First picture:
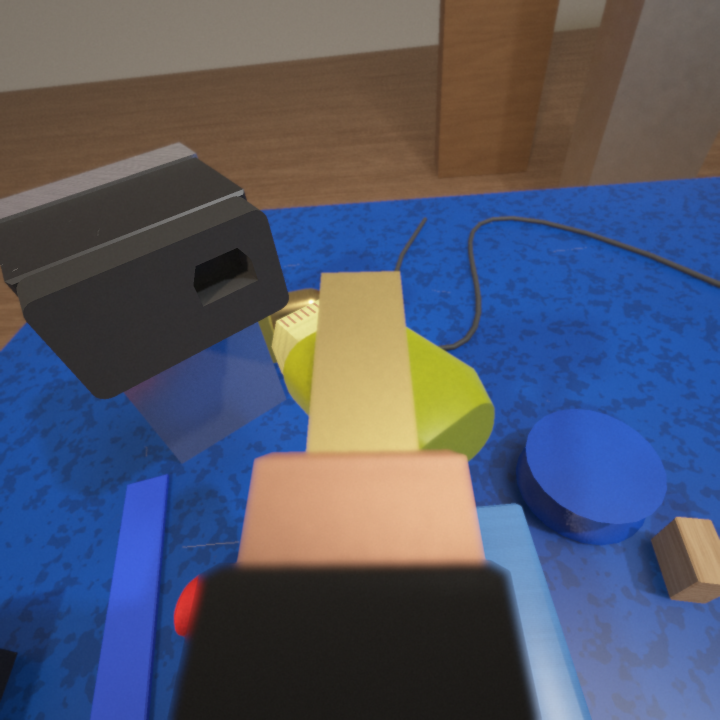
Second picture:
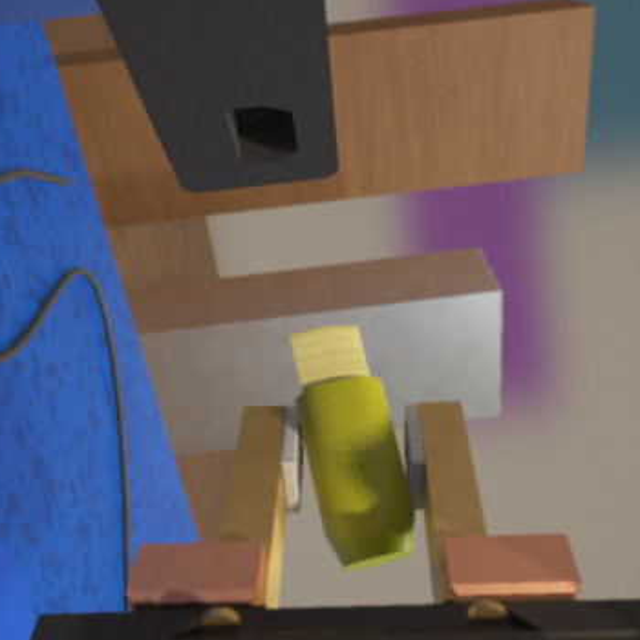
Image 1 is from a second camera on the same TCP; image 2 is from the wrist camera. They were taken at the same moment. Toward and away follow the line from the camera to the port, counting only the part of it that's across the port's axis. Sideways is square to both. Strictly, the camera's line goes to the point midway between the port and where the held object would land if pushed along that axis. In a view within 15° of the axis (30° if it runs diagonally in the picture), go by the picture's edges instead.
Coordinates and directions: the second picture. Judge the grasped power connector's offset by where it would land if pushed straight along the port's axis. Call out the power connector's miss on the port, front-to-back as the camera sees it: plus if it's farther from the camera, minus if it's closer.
+2 mm

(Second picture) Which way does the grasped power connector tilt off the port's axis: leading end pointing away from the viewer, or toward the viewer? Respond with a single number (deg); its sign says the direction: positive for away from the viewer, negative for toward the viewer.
+1

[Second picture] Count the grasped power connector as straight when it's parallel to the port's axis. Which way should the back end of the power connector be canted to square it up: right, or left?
It should be canted left.
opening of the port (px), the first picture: (224, 275)
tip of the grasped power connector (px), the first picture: (309, 331)
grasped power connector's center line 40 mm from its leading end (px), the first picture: (442, 442)
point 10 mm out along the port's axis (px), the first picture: (239, 290)
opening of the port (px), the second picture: (264, 136)
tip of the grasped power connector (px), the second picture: (325, 344)
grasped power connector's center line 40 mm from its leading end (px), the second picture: (375, 550)
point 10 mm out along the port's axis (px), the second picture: (268, 179)
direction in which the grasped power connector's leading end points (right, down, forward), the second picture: [-0.23, -0.94, 0.26]
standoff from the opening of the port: 45 mm
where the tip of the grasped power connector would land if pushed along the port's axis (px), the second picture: (301, 138)
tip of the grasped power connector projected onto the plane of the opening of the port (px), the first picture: (222, 250)

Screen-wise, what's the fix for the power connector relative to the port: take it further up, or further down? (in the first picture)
Take it further down on the screen.

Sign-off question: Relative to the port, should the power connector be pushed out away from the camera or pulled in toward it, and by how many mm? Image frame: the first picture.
Out away from the camera, 6 mm
